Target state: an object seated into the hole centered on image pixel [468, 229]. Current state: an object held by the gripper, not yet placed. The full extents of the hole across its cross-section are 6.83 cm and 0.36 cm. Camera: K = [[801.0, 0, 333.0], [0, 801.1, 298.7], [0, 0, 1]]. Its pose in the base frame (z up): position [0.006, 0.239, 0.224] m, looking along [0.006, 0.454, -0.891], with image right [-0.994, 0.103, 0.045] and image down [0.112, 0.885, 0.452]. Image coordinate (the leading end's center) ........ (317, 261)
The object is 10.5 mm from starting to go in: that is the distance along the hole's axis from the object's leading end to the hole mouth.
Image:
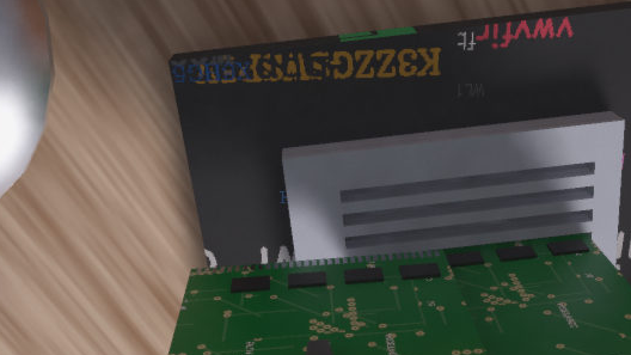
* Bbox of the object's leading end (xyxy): [195, 249, 438, 273]
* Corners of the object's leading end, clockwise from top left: (195, 268), (438, 249), (438, 255), (196, 273)
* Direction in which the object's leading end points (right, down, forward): [-0.05, -0.45, 0.89]
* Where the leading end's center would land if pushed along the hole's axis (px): (316, 246)
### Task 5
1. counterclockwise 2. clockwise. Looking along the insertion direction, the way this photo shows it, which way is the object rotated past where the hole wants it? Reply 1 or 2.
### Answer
2
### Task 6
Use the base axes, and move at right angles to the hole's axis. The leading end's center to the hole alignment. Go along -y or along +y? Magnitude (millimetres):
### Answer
0 mm
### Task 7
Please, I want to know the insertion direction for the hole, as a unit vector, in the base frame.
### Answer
[0.00, 0.00, -1.00]
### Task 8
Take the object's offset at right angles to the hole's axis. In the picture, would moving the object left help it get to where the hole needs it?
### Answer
No
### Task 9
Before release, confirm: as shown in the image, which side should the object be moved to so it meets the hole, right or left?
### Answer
Right
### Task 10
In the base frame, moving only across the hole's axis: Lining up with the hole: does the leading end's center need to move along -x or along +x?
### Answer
-x
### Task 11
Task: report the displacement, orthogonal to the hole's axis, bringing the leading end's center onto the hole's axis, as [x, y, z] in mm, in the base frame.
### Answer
[-42.1, 0.1, 0.0]
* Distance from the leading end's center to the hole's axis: 42 mm
